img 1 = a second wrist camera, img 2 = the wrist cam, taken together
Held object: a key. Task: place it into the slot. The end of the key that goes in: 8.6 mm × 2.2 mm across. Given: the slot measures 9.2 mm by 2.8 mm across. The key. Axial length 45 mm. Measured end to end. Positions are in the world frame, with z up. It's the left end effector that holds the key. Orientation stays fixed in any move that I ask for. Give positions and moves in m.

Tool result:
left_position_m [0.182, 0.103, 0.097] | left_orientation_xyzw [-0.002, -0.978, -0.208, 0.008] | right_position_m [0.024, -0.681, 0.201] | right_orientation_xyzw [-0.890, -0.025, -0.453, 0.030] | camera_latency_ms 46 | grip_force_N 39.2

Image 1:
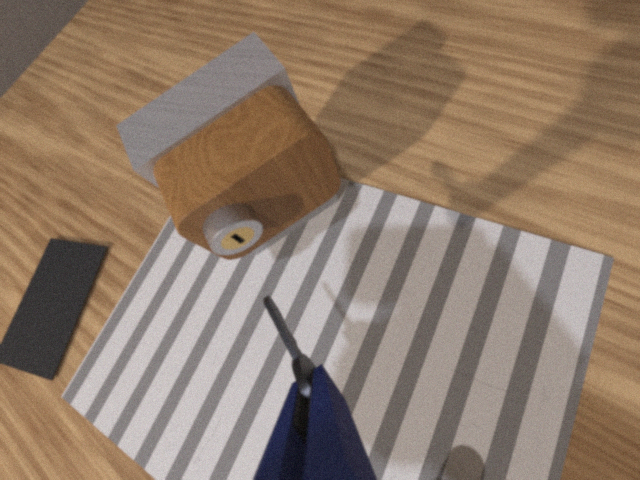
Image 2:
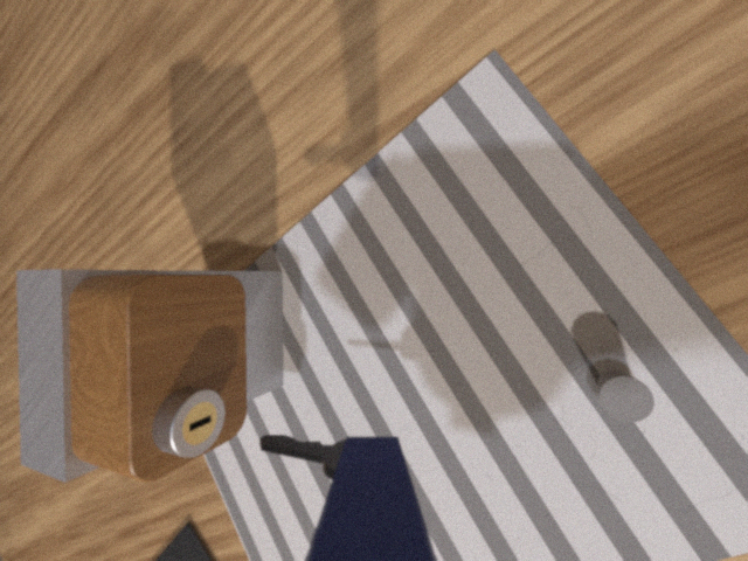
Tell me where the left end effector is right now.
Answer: [0.182, 0.103, 0.097]
